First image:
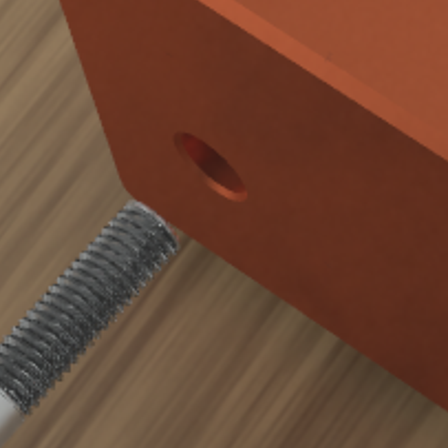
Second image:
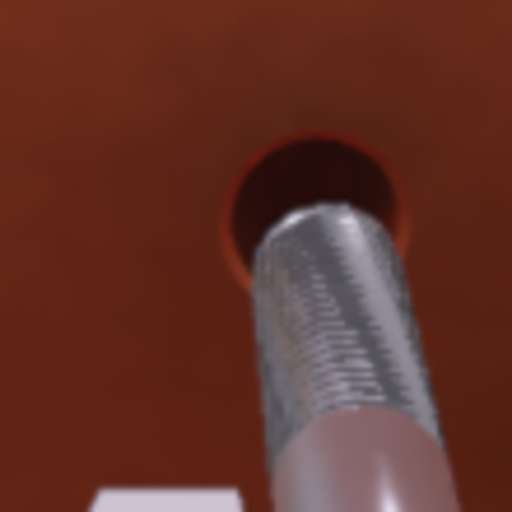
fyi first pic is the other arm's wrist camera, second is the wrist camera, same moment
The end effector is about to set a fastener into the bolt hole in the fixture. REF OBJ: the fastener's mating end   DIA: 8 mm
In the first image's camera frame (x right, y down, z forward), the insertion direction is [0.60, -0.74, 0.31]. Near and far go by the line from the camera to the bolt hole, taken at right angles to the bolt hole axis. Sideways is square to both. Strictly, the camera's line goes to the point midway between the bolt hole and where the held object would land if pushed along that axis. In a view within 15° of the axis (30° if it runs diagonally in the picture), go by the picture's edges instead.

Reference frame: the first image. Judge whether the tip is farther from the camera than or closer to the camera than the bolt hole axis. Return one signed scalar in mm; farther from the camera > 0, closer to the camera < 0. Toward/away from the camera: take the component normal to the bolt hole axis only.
-1
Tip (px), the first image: [155, 224]
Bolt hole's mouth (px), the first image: [210, 166]
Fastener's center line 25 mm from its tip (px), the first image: [7, 387]
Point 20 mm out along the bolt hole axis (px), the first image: [94, 292]
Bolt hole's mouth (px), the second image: [315, 224]
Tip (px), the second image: [326, 275]
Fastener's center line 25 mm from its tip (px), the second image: [359, 473]
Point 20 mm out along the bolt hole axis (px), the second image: [334, 359]
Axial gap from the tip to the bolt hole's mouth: 10 mm
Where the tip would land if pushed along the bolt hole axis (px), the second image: [317, 215]
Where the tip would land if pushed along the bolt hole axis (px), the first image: [209, 164]

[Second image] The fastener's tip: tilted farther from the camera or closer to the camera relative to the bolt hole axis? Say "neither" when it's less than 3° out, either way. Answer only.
neither
